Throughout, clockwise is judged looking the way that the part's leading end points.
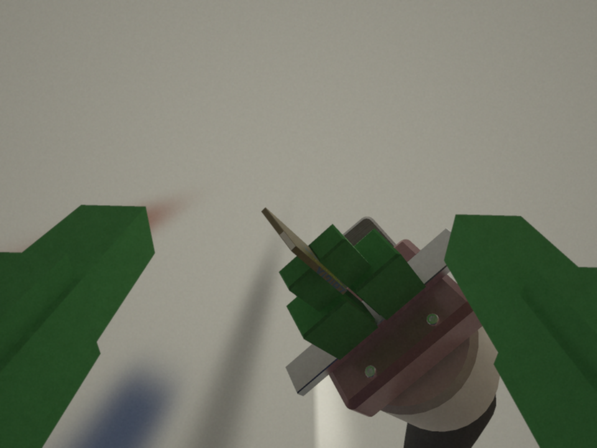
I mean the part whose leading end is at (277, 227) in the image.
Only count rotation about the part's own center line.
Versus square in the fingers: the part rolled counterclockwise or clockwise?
clockwise
